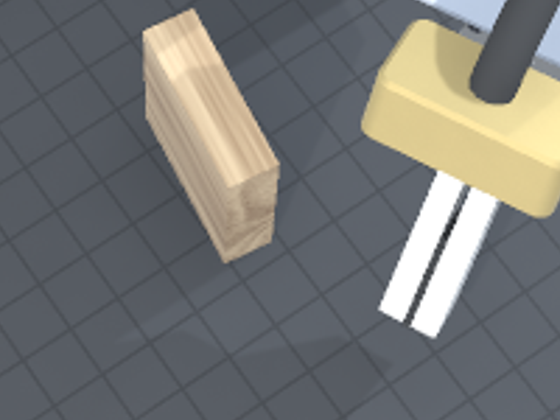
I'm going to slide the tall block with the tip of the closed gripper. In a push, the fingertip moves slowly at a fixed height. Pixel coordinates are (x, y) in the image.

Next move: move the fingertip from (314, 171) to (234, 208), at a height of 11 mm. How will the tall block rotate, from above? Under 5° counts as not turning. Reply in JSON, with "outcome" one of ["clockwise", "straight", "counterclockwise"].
{"outcome": "clockwise"}
